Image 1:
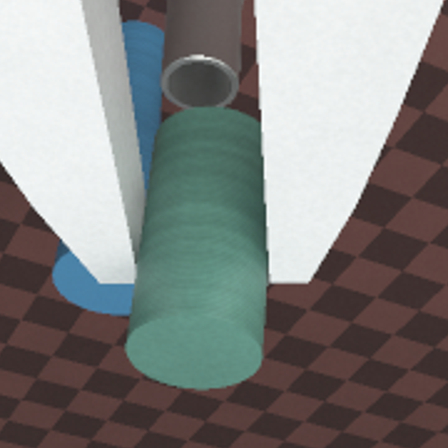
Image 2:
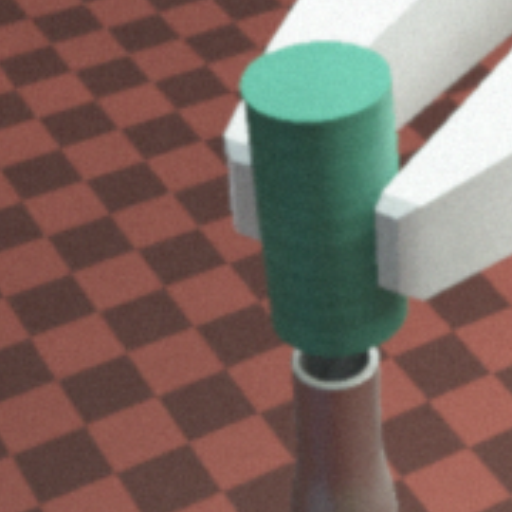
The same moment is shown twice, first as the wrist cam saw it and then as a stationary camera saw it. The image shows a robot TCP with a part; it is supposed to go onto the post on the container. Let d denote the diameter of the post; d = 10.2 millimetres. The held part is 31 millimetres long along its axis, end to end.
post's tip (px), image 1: [199, 85]
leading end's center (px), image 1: [215, 146]
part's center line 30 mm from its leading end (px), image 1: [195, 344]
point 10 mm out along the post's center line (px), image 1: [196, 142]
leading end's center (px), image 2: [339, 312]
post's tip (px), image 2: [334, 357]
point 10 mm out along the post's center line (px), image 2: [330, 292]
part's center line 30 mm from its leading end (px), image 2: [317, 88]
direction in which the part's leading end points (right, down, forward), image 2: [0.02, 0.83, 0.56]
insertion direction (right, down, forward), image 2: [-0.02, 0.82, 0.57]
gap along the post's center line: 9 mm
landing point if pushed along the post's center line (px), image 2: [343, 372]
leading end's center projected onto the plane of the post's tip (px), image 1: [217, 94]
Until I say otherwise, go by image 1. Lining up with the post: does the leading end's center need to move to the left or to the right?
left
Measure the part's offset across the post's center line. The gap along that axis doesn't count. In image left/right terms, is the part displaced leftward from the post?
No
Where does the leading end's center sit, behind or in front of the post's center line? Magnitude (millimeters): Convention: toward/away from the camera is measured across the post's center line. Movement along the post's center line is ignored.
behind, 1 mm
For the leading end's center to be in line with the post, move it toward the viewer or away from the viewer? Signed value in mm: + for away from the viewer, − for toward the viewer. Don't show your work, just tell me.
-1
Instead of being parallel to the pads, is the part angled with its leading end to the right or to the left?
right
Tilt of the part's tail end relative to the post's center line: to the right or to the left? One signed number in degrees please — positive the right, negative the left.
-2.3
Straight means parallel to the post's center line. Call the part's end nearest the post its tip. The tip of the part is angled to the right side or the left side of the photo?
It is angled to the right side.
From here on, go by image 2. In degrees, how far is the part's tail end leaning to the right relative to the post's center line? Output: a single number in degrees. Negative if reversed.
-2.1
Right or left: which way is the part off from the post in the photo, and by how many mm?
Right, 1 mm
